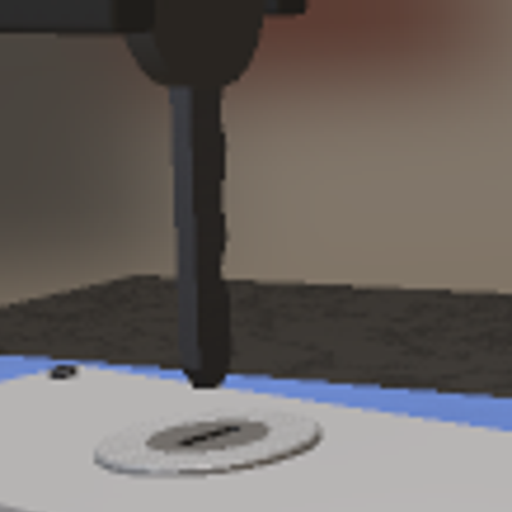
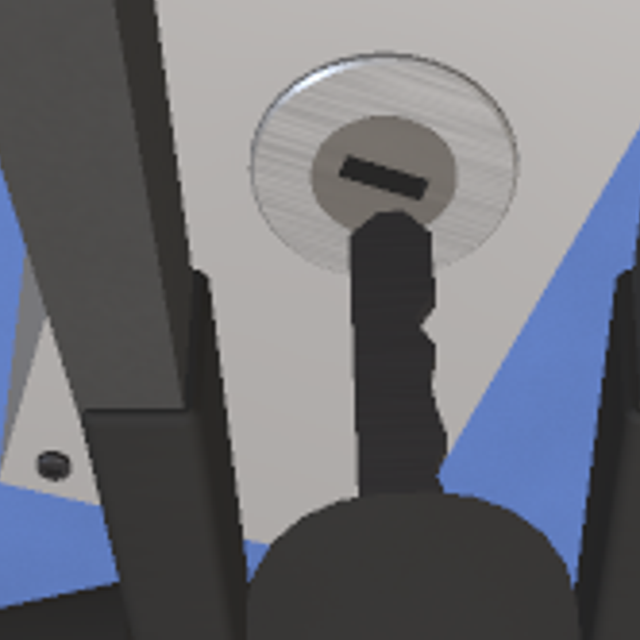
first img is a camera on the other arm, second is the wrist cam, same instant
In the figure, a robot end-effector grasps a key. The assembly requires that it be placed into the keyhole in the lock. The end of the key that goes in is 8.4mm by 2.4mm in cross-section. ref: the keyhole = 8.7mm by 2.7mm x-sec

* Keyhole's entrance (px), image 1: [209, 436]
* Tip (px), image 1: [208, 386]
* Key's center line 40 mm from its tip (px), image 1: [196, 30]
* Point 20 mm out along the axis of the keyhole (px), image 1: [191, 264]
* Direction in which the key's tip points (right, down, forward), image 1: [-0.02, 0.97, 0.24]
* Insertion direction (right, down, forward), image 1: [0.05, 0.97, 0.23]
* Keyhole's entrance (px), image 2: [384, 178]
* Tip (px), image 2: [391, 220]
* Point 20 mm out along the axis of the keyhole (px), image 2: [387, 325]
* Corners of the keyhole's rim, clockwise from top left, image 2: [346, 154], [430, 180], [420, 201], [337, 176]
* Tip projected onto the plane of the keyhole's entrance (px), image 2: [390, 180]
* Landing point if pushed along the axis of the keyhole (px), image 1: [213, 434]
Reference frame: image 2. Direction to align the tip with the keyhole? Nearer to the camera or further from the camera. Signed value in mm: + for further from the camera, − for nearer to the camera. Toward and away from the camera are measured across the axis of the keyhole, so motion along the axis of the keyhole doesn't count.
-0.3
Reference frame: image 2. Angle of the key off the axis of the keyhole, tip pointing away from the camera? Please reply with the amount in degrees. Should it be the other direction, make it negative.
-4
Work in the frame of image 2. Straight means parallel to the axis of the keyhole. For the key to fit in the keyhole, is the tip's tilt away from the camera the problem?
No
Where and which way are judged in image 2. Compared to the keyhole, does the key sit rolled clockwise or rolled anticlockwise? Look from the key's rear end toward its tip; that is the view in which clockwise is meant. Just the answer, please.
Anticlockwise
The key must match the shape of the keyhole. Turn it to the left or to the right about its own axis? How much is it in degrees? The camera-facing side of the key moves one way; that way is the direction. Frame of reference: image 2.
Right, 21°
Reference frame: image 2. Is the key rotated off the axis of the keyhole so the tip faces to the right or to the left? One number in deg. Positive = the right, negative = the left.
-1
